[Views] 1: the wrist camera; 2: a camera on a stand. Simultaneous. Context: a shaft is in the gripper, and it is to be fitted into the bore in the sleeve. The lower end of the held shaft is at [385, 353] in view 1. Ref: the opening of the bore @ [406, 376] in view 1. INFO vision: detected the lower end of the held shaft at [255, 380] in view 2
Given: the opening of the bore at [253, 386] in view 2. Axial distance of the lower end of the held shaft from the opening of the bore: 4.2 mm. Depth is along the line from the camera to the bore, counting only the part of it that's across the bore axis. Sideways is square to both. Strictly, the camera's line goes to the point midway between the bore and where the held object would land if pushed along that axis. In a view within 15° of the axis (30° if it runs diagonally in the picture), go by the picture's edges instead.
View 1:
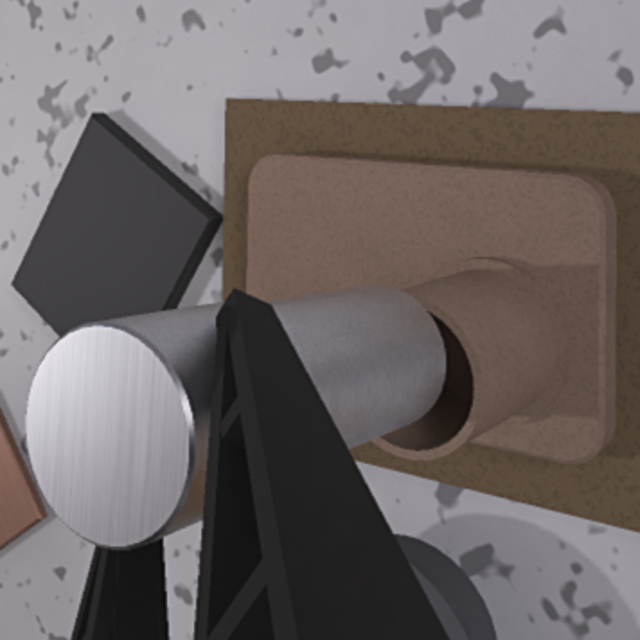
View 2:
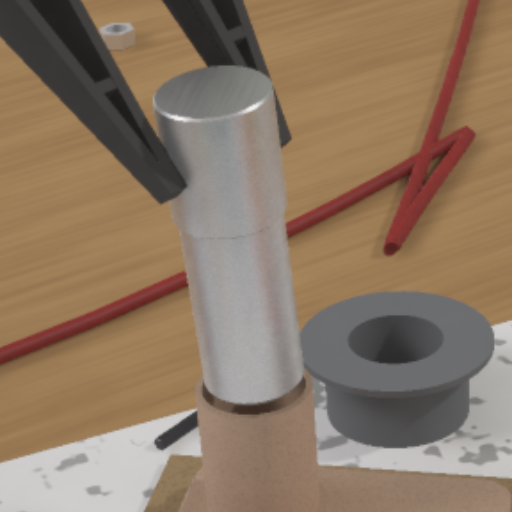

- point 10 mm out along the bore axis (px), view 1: [377, 388]
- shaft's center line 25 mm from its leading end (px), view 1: [312, 374]
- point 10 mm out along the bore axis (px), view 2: [250, 349]
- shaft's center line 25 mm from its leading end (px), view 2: [241, 289]
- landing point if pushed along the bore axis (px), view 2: [256, 396]
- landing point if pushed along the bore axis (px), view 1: [397, 349]
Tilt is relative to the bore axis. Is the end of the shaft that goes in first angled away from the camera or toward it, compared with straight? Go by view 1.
away
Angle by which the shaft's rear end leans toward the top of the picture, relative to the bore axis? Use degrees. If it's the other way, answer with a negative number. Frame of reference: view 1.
2
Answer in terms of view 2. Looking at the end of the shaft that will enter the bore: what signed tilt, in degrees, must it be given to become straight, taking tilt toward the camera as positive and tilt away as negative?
3°
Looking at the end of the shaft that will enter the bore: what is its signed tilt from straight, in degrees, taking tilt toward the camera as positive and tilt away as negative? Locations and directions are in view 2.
-3°
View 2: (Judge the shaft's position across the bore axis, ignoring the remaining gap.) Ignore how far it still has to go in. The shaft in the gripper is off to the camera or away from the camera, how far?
To the camera, 4.6 mm.
